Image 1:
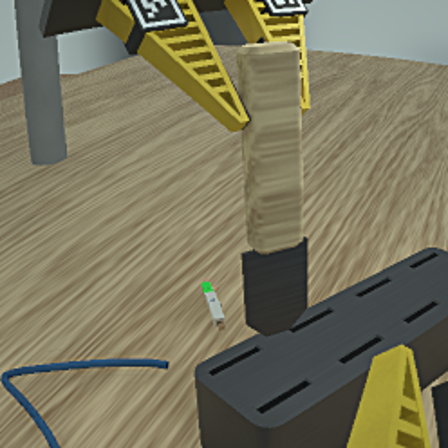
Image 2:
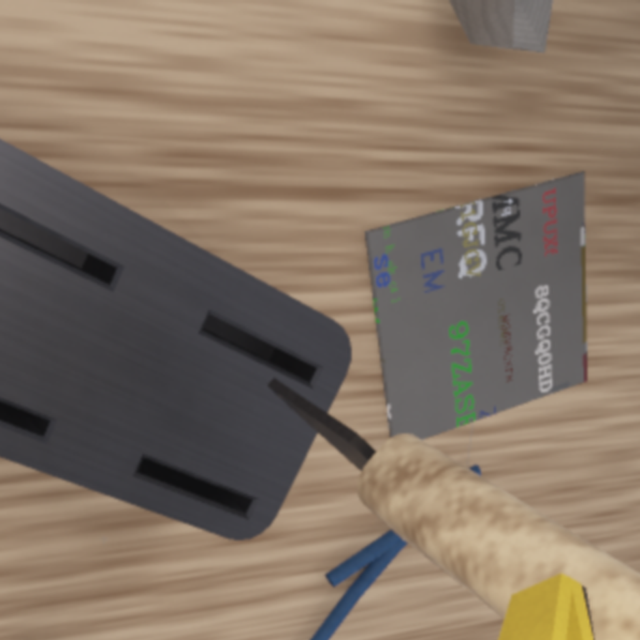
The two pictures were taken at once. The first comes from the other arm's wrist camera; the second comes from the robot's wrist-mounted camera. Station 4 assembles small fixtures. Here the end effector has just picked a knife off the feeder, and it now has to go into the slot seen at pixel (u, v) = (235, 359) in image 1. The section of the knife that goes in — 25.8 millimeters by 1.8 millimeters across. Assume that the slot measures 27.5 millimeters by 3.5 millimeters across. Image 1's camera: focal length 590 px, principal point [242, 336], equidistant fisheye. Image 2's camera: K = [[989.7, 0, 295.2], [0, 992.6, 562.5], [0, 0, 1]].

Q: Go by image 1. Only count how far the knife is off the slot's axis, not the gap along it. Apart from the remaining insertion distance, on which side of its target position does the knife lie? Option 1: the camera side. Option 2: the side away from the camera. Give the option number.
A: 1

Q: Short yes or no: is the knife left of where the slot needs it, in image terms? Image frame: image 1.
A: No

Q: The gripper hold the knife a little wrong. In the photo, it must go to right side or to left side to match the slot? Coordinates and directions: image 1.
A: Left side

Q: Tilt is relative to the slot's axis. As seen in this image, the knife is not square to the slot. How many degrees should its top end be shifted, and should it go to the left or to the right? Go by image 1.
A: 2 degrees, to the right

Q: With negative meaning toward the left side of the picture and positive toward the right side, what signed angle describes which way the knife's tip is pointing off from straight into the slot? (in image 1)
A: +2°

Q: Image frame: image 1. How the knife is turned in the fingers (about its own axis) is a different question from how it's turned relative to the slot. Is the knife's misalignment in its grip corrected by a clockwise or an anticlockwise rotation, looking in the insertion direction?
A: Anticlockwise

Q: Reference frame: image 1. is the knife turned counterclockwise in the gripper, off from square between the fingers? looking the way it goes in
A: no

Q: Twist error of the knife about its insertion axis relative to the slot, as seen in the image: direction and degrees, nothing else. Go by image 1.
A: clockwise 15°
